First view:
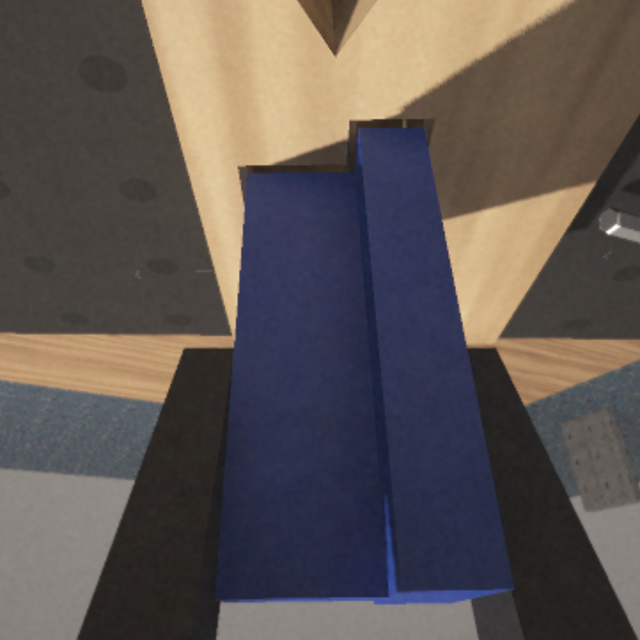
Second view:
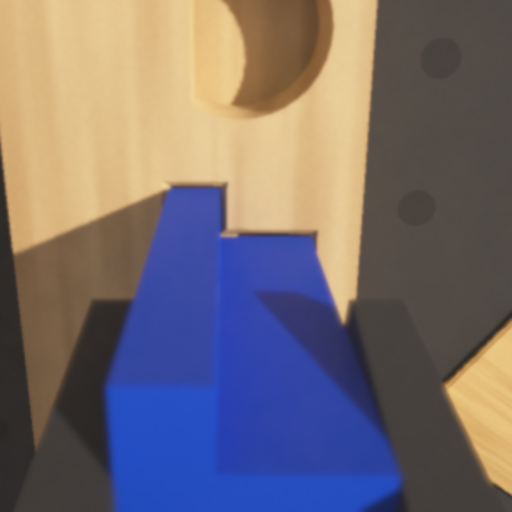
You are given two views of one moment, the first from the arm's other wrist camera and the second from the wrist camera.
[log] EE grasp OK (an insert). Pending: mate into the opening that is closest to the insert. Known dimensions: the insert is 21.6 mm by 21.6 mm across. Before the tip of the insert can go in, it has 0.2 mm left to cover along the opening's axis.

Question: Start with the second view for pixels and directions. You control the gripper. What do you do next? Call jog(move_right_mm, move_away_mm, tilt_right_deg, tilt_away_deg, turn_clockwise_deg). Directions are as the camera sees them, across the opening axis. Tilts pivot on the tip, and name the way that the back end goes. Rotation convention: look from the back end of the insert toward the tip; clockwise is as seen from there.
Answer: jog(0.0, 0.1, 0, 0, 0)
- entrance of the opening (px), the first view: (330, 185)
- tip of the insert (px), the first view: (330, 187)
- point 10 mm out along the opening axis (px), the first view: (333, 248)
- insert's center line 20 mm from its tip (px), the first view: (336, 326)
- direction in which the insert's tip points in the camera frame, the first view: [-0.01, -0.79, 0.61]
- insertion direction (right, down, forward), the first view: [-0.01, -0.80, 0.60]
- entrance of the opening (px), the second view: (240, 254)
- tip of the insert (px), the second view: (240, 254)
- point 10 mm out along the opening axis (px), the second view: (241, 285)
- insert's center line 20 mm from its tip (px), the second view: (244, 326)
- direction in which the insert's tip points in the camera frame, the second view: [0.02, -0.27, 0.96]
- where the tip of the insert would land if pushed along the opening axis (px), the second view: (240, 253)
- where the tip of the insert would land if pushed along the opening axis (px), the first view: (330, 186)
